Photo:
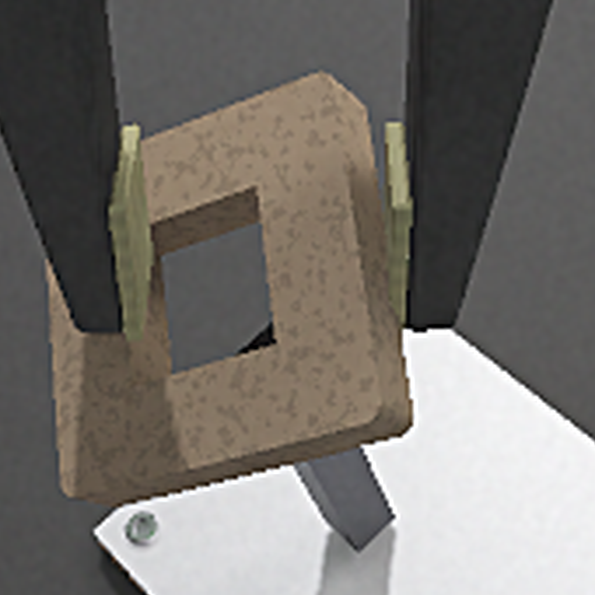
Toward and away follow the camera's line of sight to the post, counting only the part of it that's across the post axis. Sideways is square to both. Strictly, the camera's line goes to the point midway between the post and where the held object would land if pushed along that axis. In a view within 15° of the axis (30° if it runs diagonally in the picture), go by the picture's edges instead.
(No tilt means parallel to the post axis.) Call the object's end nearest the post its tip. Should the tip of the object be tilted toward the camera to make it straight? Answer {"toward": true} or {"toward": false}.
{"toward": true}

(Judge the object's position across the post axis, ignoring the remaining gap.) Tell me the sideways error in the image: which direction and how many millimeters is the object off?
Left, 1.1 mm

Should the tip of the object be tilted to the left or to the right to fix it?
The tip should be tilted to the left.

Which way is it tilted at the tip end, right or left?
right

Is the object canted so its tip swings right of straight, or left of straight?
Right
